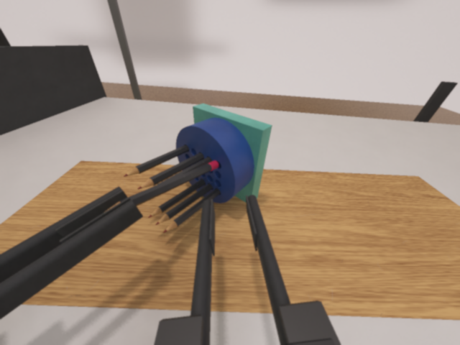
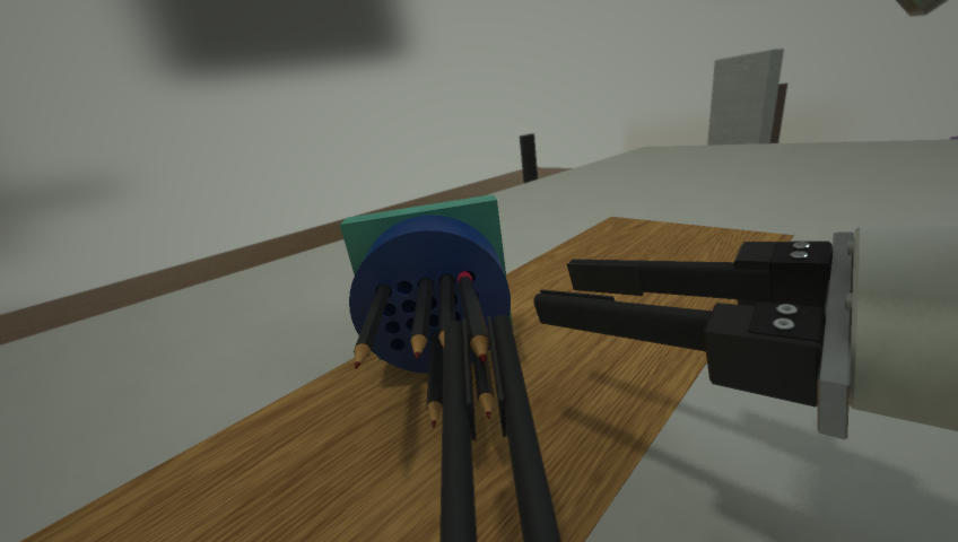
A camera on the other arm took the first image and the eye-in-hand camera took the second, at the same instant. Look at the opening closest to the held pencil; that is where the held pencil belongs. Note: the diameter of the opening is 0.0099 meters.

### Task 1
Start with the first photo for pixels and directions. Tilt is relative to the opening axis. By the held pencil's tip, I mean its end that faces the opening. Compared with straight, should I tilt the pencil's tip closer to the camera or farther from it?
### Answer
Closer to the camera.
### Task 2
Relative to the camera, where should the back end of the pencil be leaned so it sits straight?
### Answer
Away from the camera
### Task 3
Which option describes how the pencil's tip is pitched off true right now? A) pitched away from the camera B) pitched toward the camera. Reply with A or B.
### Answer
A
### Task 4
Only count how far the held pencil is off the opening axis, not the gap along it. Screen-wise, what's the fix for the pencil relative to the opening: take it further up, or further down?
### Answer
Take it further down on the screen.
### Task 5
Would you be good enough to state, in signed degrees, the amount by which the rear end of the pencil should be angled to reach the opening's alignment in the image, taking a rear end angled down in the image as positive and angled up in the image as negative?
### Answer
+5°
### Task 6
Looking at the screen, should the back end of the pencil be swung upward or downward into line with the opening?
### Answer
downward
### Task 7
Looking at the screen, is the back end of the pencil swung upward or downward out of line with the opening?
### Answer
upward
